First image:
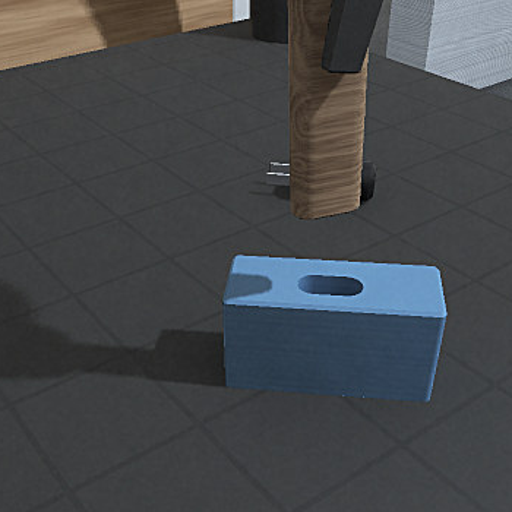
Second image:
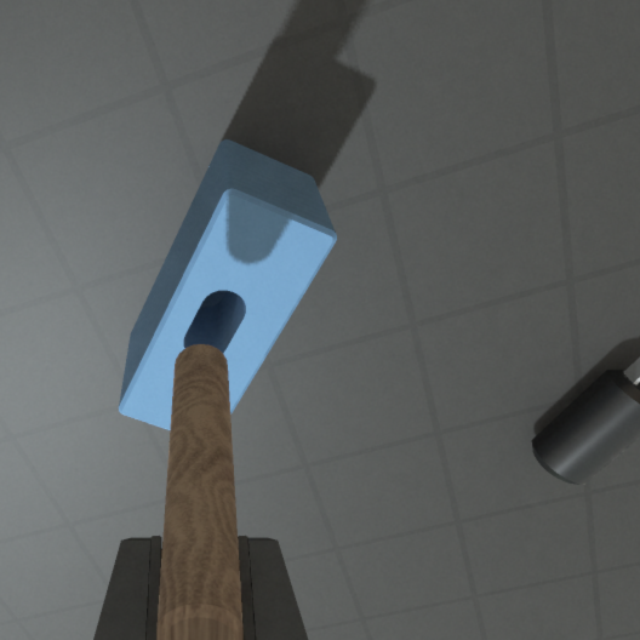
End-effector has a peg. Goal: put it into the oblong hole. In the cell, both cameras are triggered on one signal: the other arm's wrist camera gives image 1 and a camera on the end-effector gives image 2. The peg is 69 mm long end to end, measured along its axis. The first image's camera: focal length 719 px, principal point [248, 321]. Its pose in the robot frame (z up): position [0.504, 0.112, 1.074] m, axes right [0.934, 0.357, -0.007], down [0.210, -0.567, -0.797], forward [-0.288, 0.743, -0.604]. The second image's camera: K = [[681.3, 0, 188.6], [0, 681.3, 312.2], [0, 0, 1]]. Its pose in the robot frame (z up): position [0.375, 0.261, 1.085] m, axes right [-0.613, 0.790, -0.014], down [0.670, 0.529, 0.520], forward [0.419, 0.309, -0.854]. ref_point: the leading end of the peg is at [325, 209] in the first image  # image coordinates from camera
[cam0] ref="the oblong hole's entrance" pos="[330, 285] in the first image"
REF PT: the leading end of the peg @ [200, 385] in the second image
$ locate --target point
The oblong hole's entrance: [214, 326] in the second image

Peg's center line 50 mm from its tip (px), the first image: [328, 57]
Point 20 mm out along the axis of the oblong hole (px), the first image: [333, 238]
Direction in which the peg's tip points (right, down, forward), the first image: [0.05, 0.79, 0.62]
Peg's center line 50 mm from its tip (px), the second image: [200, 558]
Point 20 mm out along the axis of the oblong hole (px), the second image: [215, 369]
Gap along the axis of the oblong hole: 34 mm
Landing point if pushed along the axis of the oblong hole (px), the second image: [200, 309]
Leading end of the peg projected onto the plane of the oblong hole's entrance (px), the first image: [319, 293]
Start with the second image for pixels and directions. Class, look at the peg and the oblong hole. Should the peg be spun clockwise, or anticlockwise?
clockwise
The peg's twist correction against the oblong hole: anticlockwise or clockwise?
The twist correction is clockwise.
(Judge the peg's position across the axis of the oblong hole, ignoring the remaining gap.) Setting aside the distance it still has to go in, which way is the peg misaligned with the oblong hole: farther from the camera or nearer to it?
Nearer
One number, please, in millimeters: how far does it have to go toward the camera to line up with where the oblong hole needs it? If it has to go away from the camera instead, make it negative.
-6 mm
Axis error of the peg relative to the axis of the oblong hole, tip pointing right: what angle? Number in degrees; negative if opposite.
0
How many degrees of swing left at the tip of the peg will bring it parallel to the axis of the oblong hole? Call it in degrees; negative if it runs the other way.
0
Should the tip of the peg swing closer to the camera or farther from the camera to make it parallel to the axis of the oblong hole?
Closer
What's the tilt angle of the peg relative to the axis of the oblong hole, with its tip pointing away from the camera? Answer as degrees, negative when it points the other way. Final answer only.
2
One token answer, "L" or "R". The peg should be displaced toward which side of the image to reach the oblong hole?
R
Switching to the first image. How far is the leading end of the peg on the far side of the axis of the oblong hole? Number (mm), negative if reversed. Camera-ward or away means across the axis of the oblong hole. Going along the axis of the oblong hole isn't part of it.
-6
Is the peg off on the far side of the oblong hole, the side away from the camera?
No
